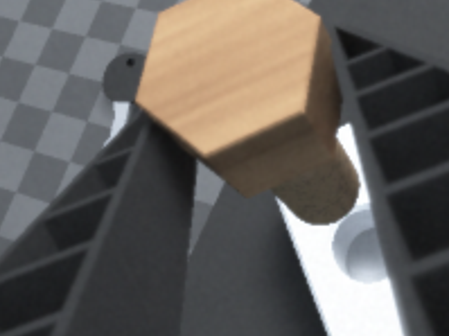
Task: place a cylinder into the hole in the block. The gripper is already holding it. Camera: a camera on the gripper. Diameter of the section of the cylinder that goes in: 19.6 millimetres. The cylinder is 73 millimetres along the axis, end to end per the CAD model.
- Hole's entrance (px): [366, 244]
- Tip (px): [321, 186]
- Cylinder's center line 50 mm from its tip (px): [263, 109]
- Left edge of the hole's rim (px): [330, 246]
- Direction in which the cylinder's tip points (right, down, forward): [0.27, 0.48, 0.84]
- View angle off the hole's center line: 14 degrees

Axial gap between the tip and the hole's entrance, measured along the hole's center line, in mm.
Unclear from nearly end-on: probably 48 to 77 mm. A look from the side would settle it.
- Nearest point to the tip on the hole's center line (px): [322, 190]
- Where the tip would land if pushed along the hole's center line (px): [366, 242]

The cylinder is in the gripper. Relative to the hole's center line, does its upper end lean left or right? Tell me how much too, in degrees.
Left, 1 degree

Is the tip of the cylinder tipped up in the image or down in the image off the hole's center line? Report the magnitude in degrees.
Down, 3 degrees

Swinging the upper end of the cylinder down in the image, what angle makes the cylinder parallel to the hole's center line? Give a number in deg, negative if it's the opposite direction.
3

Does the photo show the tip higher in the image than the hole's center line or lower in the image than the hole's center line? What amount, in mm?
Higher, 0.9 mm
